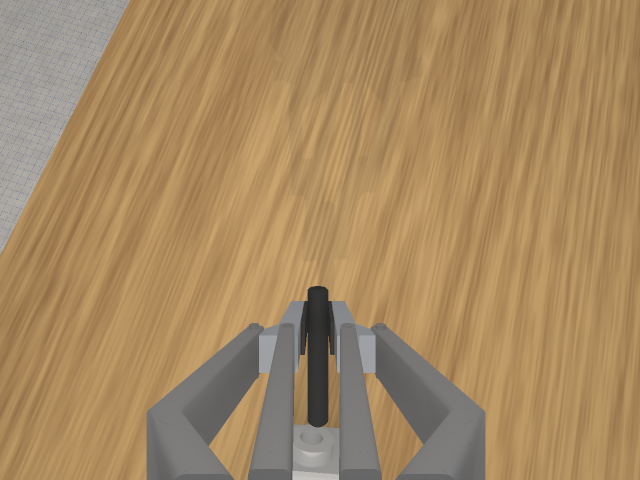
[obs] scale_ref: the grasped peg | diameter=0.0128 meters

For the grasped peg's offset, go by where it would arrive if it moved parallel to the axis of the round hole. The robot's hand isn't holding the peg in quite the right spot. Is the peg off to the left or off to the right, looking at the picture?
It's off to the right.
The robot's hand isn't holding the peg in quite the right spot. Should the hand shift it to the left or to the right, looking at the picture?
It should shift it to the left.
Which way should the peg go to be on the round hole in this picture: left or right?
left
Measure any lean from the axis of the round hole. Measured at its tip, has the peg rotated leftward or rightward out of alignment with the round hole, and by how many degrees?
Rightward, 5°
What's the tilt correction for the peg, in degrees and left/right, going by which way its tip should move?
5° left
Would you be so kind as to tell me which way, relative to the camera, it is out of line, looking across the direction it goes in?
Toward the camera
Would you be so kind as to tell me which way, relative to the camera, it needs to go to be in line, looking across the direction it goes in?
Away from the camera
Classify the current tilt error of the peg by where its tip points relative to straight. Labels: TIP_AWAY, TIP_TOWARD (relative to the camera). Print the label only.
TIP_AWAY
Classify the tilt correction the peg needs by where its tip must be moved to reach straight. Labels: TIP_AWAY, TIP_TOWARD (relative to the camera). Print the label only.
TIP_TOWARD
